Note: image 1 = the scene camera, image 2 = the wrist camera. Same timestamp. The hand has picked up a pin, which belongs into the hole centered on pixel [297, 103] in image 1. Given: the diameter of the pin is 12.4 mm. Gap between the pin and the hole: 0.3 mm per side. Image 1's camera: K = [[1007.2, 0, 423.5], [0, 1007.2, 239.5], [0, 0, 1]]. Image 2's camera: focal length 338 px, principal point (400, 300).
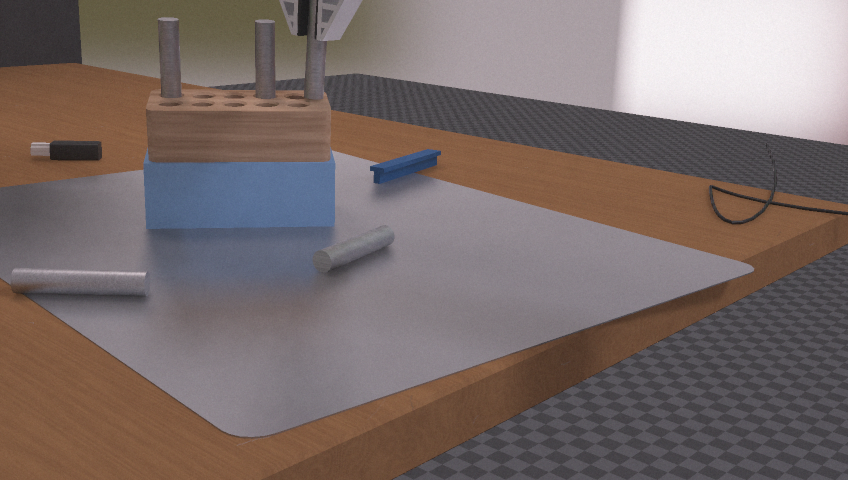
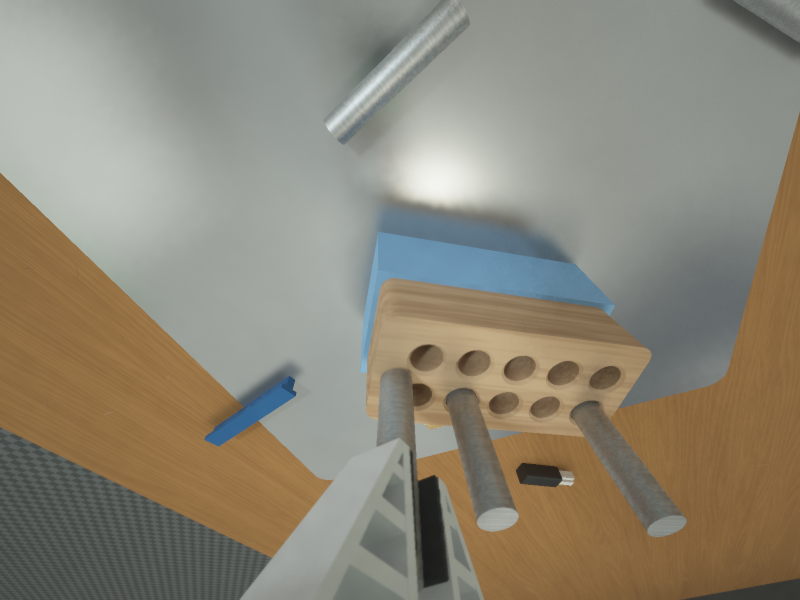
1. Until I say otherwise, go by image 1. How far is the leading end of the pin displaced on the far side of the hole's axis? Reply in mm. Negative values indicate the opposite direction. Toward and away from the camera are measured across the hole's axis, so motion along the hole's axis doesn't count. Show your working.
Image 1: leading end at (313, 97), hole at (297, 103)
Image 2: leading end at (396, 380), hole at (427, 360)
Let g be the gap along the axis, d the offset away from image 1's camera, and s the offset to the right in image 1
s ≈ 9.8 mm
In image 1 it looks 4.4 mm out along the axis: 0.97 g + 0.26 d = 4.4
In image 2 it looks 5.0 mm out along the axis: 0.64 g + 0.69 d - 0.34 s = 5.0
Solving: g = 1.7 mm, d = 10.5 mm
Answer: 10.5
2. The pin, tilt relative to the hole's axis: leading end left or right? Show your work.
Leading end at (313, 97)
30 mm back along its center line: (316, 49)
If it were straight, that would be at (314, 49)
The difference has a component of 2.3 px right
At about 1.62 px/mm, that's 2.3 / 1.62 = 1.4 mm
Its back end leans asin(1.4 / 30) = 3° that way, so its leading end points left
Answer: Left
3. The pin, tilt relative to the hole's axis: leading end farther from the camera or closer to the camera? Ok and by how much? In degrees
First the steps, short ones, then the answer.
If it were straight, the pin would be seen about 76° from end-on
It's seen about 78° from end-on
Its back end leans 78 - 76 = 2° farther from the camera, so its leading end points closer to the camera
Answer: Closer, 2°
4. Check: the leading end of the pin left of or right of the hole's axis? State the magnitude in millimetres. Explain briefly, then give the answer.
Leading end at (313, 97), hole at (297, 103)
Gap along the axis ≈ 1.8 mm
Pushed straight in, it lands at (313, 100)
Its miss has a component of 15.8 px right
Scale that way ≈ 1.61 px/mm
Offset = 15.8 / 1.61 = 9.8 mm
Answer: Right, 9.8 mm
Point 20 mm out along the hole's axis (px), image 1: (297, 72)
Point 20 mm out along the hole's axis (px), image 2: (435, 399)
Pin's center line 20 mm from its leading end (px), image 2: (396, 422)
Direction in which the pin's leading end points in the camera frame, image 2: [-0.01, -0.51, 0.86]
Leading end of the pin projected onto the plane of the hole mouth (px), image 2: (395, 377)
